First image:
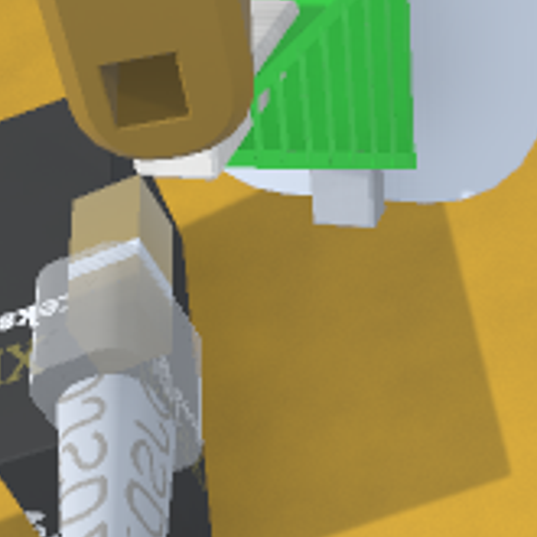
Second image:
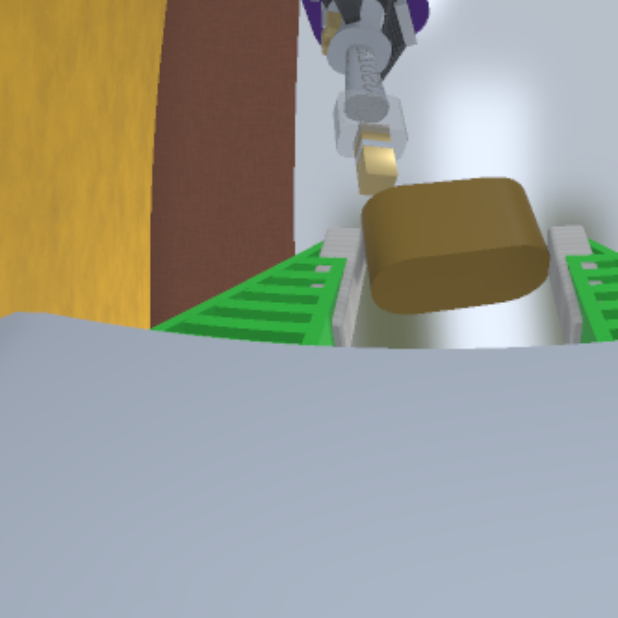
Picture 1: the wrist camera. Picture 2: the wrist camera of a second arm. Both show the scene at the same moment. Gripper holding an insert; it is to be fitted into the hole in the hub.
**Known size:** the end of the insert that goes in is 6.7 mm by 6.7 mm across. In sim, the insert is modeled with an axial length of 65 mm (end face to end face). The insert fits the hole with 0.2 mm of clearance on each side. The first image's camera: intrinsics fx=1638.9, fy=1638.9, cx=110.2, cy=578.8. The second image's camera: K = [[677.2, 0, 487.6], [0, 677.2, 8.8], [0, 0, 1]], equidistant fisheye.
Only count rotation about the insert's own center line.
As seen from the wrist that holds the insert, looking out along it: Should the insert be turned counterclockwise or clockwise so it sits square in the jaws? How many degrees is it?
29° clockwise
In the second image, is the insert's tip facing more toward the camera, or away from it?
toward
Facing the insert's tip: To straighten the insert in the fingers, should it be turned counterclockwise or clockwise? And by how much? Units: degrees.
29° counterclockwise
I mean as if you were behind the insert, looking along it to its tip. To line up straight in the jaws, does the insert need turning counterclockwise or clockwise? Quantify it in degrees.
29° clockwise
